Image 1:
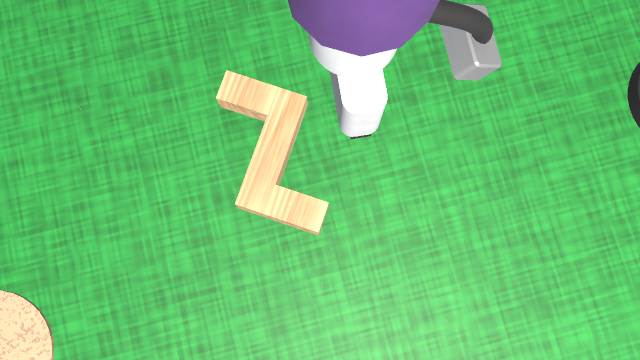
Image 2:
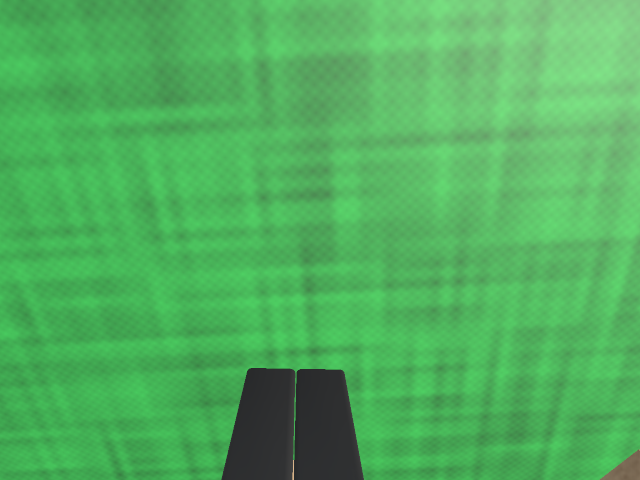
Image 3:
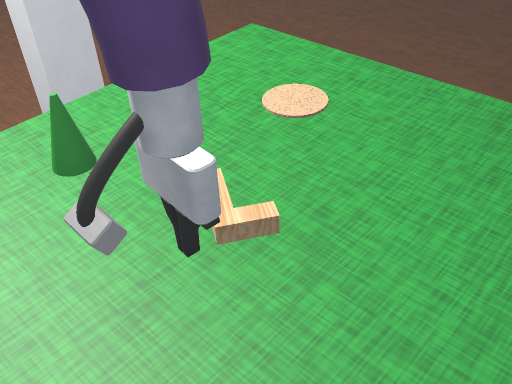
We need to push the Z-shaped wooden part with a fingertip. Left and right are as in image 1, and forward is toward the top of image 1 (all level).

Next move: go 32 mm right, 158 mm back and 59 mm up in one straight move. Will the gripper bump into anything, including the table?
No
